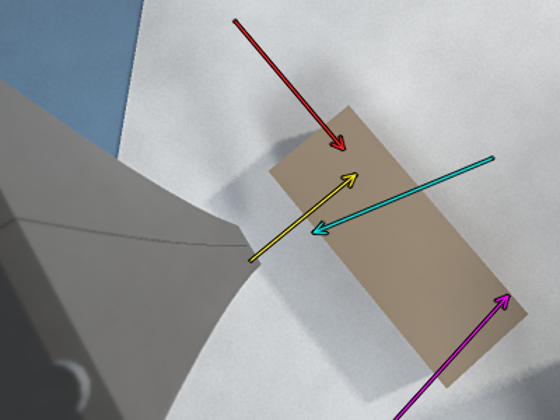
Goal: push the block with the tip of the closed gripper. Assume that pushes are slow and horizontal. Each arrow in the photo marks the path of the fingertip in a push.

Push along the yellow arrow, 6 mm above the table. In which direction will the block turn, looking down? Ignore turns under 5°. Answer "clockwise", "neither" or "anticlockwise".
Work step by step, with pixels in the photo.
The push goes from (250, 260) to (355, 175).
In the photo, it goes mostly right.
The center of mass is at (395, 240).
The push's line passes above the center of mass.
Pushing right, above the center of mass, turns it clockwise.
Answer: clockwise
